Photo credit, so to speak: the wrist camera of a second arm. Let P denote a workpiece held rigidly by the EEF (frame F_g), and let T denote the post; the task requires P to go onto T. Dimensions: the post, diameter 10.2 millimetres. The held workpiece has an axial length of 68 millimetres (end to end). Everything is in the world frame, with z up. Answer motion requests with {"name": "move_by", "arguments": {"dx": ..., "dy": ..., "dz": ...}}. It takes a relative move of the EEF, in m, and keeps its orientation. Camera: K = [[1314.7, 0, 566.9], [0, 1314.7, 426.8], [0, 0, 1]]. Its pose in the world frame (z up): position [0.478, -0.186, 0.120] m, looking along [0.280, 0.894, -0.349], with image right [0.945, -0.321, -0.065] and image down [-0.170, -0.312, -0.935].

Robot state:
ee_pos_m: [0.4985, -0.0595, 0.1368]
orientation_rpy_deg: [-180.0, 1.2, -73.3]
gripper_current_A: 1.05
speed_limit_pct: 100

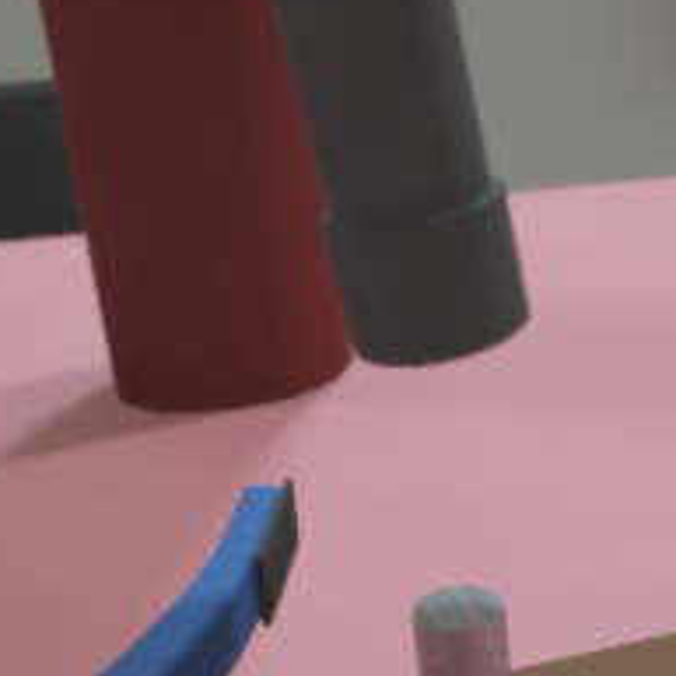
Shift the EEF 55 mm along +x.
{"name": "move_by", "arguments": {"dx": 0.0550, "dy": 0.0000, "dz": 0.0000}}
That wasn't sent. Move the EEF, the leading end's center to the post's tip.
{"name": "move_by", "arguments": {"dx": -0.0021, "dy": -0.0033, "dz": -0.0299}}
